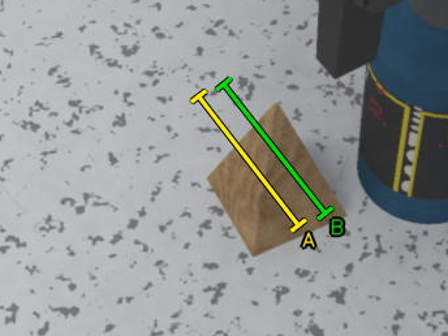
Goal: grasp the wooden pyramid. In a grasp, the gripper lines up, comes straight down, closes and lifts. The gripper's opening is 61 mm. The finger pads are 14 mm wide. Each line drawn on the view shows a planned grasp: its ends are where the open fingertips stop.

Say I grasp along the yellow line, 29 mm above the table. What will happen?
It's held firmly, and lifts cleanly.
